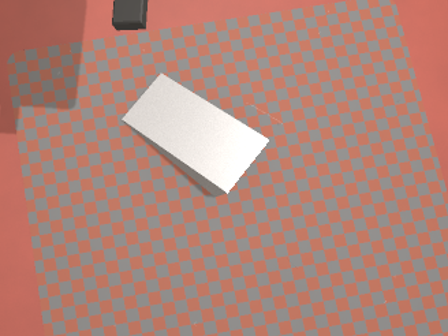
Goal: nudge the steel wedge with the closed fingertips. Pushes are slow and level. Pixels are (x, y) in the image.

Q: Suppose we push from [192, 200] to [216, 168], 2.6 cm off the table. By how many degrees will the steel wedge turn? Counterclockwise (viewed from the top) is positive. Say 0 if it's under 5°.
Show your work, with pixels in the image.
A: In the image, it goes mostly up.
The center of mass is at [204, 142]. Projected to the push's height, it's at [207, 138].
The push's line passes right of the center of mass.
Pushing up, right of the center of mass, turns it counterclockwise.
Answer: 15
